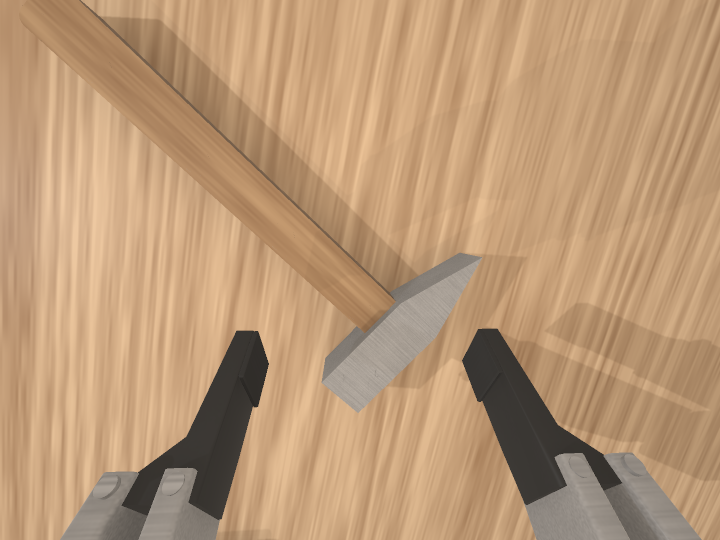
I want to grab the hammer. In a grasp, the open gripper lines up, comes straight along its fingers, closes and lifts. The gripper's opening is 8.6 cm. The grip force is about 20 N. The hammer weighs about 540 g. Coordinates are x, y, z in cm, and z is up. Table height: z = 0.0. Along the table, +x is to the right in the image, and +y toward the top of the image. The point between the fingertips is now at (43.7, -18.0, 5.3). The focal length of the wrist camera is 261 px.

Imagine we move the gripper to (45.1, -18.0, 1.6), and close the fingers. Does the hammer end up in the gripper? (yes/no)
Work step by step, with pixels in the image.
Open fingertips: (311, 316) and (462, 315)
Their height above the table: 1.6 cm
Way in: clear.
The fingers overlap it by 2.0 cm from their tips.
They meet a corner or a slope.
That's too steep for friction to hold.
Answer: no

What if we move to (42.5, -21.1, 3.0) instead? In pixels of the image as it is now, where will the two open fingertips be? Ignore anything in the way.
(258, 385) and (422, 381)

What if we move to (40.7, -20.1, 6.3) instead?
(179, 412) and (403, 407)

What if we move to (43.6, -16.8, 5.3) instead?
(261, 320) and (469, 319)

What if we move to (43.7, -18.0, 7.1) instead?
(249, 370) and (491, 366)

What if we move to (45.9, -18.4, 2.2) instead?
(324, 327) and (480, 326)

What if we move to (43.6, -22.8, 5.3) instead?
(270, 451) and (461, 445)

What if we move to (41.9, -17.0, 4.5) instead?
(227, 319) and (424, 318)
